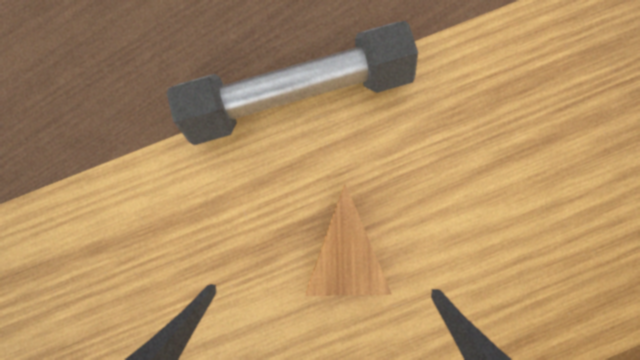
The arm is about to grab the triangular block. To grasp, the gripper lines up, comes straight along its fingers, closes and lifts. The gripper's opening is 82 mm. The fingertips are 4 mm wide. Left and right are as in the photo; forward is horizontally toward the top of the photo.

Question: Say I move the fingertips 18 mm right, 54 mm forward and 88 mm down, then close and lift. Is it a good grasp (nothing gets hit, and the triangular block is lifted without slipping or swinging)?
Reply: No

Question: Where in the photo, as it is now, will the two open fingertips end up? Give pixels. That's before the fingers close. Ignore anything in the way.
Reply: (289, 174) and (410, 176)

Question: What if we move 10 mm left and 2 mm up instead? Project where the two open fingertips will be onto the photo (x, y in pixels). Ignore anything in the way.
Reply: (187, 289) and (404, 294)

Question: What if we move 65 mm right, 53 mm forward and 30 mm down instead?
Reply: (372, 162) and (541, 164)

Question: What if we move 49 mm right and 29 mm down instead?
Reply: (340, 273) and (515, 277)
